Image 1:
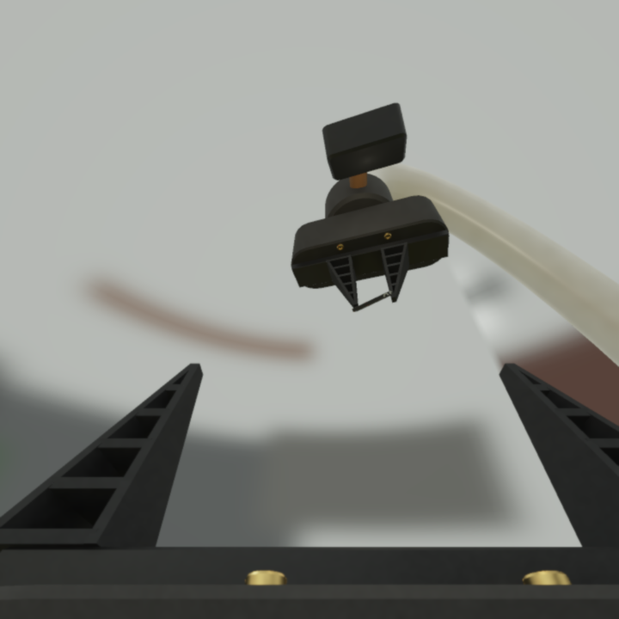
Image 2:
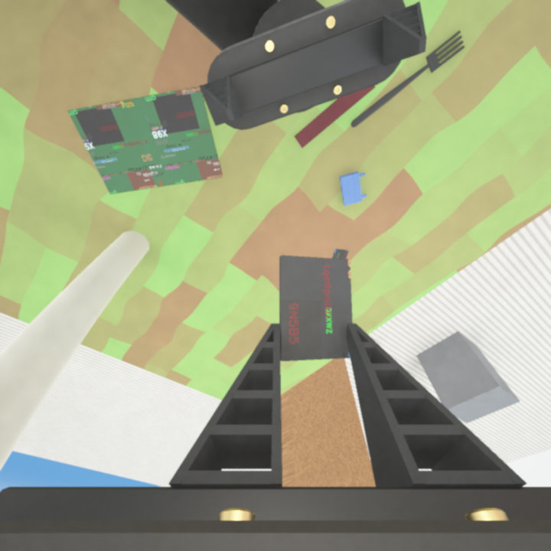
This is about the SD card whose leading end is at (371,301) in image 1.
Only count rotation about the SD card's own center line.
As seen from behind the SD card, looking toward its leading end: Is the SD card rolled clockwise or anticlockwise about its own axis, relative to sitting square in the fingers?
Clockwise
